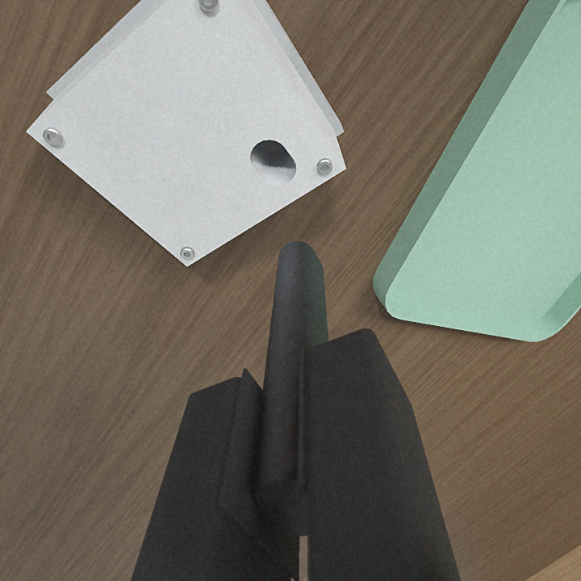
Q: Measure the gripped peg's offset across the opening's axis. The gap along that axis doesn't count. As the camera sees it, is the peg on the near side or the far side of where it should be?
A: the far side
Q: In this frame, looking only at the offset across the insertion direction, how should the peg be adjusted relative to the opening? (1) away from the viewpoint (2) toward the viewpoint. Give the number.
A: 2
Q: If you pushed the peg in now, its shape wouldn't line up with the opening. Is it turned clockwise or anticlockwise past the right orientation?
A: It's turned clockwise past it.
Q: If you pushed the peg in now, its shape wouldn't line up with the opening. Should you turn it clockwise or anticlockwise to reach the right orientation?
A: Turn it anticlockwise.
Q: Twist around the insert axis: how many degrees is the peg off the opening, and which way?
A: 7°, clockwise
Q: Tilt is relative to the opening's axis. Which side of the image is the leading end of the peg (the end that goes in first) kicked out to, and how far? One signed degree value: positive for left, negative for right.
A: -4°
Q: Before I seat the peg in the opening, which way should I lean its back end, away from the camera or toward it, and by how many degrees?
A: Away from the camera, by 13 degrees.
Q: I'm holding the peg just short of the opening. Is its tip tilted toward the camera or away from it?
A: Away from the camera.
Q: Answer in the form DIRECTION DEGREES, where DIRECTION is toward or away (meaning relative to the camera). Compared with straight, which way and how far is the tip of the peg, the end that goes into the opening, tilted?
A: away 13
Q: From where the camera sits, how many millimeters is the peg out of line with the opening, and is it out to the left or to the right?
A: 5.4 mm, to the right
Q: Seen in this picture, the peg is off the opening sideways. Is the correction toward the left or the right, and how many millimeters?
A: Toward the left, 5.4 mm
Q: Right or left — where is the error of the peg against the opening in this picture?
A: Right
